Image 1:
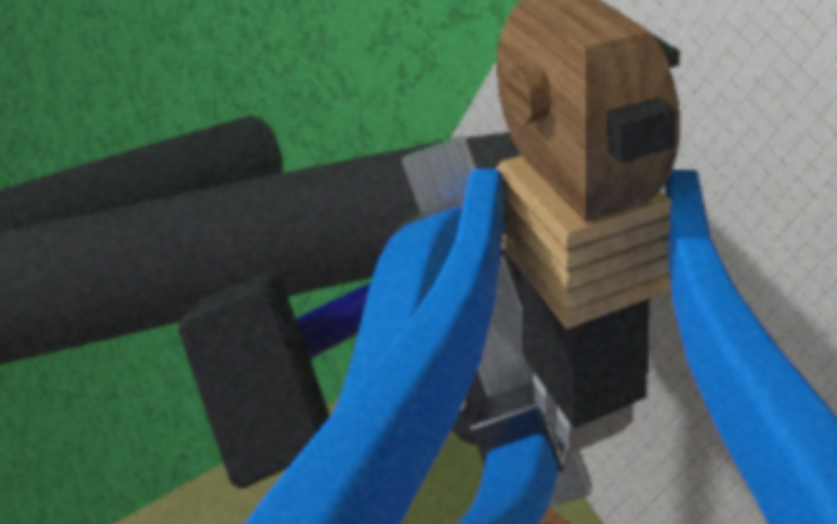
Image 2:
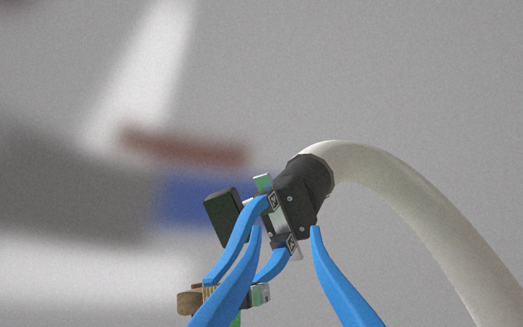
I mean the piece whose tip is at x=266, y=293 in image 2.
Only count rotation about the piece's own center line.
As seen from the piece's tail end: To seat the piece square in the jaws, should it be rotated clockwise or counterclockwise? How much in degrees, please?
clockwise, 29°
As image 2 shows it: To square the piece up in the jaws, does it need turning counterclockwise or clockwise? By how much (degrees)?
counterclockwise, 29°
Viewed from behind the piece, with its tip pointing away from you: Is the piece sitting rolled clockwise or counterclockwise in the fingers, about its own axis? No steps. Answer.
counterclockwise
